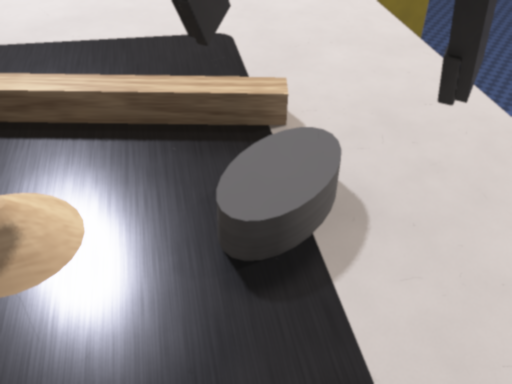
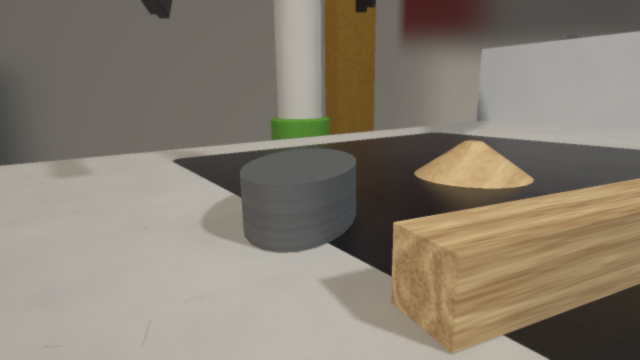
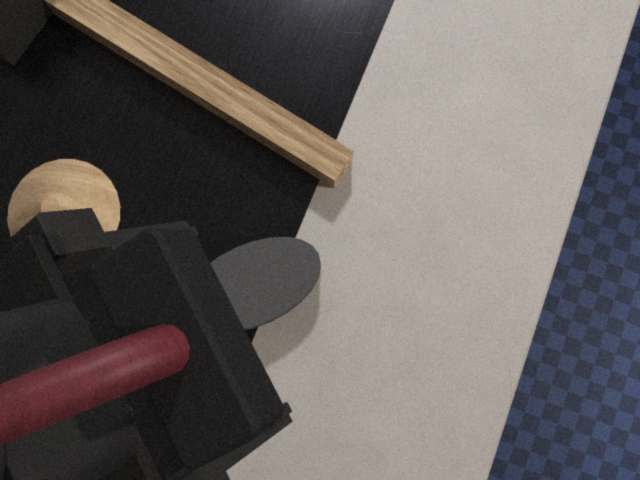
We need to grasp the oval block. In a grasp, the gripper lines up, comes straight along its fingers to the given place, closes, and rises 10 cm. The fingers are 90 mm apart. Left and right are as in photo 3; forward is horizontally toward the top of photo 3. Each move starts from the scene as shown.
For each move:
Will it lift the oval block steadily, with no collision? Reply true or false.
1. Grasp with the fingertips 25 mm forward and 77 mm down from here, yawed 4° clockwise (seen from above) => true
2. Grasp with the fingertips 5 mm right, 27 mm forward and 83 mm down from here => true
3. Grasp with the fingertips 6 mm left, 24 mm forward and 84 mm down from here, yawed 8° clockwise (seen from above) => true
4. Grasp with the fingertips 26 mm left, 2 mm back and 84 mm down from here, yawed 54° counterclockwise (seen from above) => false
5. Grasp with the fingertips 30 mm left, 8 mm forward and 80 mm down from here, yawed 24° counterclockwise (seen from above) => false
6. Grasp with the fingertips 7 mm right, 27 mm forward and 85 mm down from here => true
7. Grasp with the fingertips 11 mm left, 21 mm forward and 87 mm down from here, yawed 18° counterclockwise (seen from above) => true
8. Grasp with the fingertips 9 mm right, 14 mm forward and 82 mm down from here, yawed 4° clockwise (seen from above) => true
